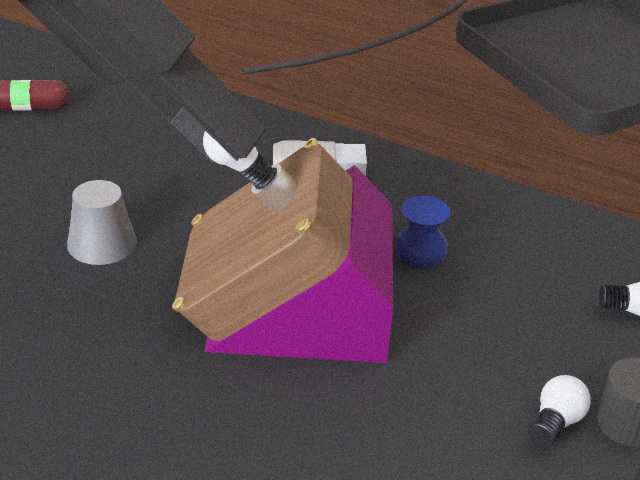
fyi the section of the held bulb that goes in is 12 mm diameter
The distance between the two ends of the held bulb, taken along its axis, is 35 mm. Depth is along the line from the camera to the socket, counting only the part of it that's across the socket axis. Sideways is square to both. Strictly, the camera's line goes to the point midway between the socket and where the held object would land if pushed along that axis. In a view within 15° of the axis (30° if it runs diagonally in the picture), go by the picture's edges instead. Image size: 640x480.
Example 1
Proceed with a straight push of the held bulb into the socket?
Yes. It's lined up and straight, so slide it straight in.
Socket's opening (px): (266, 178)
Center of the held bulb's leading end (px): (265, 178)
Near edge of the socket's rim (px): (270, 182)
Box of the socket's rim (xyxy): [255, 167, 277, 189]
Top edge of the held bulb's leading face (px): (274, 169)
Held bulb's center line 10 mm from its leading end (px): (250, 164)
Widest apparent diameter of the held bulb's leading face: 26 px
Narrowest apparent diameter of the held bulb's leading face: 10 px
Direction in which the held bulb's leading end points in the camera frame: [0.64, 0.62, 0.45]
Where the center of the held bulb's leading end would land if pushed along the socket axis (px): (266, 179)
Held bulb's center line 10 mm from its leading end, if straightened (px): (250, 164)
